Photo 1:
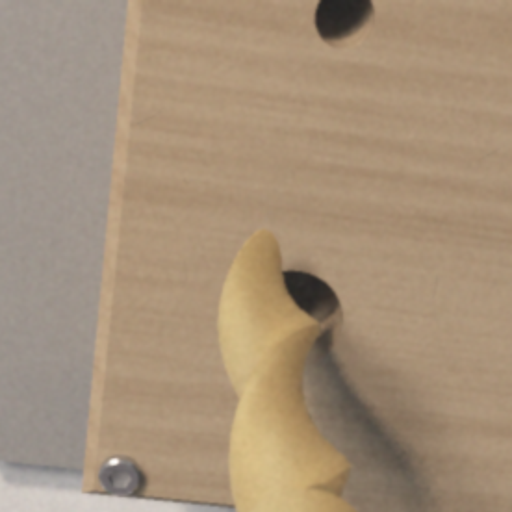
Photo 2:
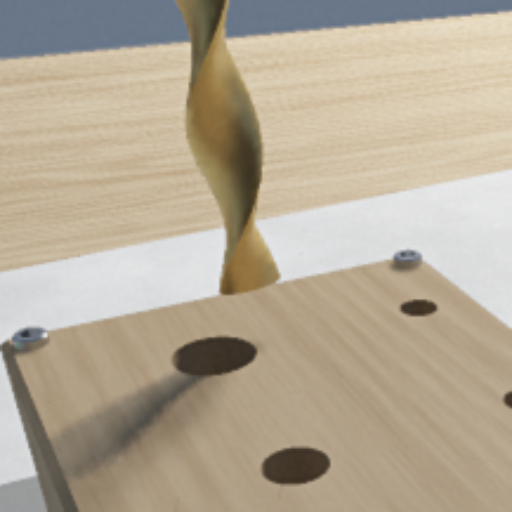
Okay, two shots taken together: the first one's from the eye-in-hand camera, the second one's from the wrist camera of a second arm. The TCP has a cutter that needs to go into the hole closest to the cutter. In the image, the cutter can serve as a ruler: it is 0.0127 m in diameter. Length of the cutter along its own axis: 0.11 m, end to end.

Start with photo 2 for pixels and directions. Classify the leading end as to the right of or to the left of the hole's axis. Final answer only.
right

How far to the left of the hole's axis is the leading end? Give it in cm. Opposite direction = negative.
-0.8

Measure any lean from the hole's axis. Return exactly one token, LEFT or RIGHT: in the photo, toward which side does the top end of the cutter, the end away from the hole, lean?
LEFT

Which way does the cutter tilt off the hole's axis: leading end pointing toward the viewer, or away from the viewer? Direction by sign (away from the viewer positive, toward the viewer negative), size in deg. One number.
+1

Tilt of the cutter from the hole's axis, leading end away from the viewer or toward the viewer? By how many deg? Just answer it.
away, 1°

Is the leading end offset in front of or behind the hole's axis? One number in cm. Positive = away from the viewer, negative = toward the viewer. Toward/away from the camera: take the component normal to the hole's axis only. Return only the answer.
+0.9

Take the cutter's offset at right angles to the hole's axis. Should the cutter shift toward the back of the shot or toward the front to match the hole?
Toward the front
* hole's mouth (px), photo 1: (289, 320)
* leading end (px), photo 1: (261, 273)
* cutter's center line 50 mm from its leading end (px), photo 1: (291, 477)
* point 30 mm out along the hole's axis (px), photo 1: (308, 420)
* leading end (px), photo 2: (250, 284)
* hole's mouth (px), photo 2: (214, 355)
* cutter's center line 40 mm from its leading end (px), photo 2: (211, 64)
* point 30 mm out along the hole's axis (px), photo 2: (187, 198)
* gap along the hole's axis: 0.9 cm
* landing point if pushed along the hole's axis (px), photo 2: (256, 329)
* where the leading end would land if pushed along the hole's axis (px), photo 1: (256, 247)
